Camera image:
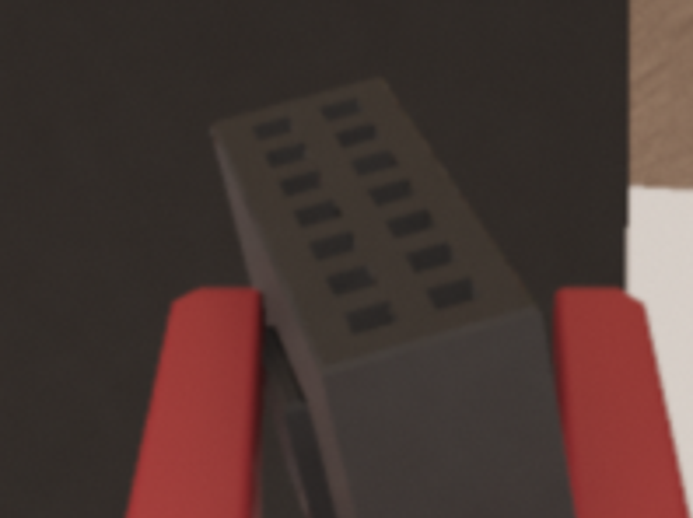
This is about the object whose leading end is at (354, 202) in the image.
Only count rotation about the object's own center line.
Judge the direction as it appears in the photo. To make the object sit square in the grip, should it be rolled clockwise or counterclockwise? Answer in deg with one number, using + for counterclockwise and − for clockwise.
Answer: -14
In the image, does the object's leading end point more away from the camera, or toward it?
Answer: Toward
